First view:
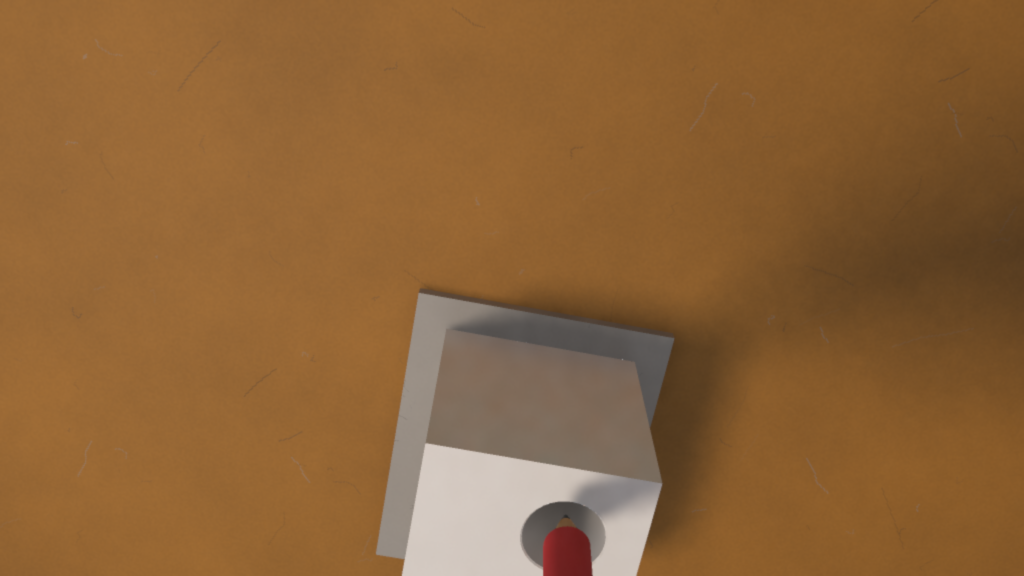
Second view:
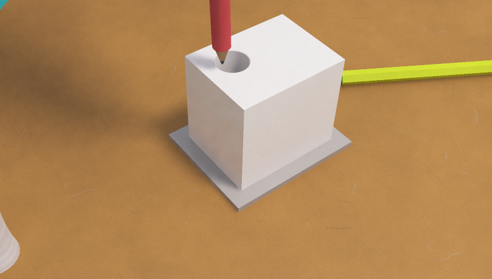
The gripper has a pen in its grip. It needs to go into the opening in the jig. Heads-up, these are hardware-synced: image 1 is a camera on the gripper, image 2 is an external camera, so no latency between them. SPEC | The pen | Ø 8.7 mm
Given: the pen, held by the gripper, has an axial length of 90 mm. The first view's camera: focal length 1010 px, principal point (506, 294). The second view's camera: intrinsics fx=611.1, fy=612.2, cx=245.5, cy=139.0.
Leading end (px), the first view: (565, 516)
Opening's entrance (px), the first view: (563, 538)
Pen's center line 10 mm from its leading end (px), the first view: (566, 545)
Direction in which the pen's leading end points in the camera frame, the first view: [0.04, -0.32, 0.95]
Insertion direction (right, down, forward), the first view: [0.02, -0.37, 0.93]
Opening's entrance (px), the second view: (232, 61)
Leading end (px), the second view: (222, 63)
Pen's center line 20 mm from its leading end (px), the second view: (220, 29)
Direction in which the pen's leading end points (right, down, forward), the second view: [0.00, 0.66, 0.75]
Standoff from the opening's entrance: 2.0 mm
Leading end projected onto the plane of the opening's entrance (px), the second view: (222, 67)
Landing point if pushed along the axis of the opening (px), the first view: (565, 510)
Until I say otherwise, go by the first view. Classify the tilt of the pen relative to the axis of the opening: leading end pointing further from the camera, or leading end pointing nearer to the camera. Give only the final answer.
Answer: Further
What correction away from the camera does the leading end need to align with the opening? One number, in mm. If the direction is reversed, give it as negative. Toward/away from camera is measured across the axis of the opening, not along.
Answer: 6.4
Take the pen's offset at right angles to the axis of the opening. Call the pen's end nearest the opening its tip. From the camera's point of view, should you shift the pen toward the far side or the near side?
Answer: The far side
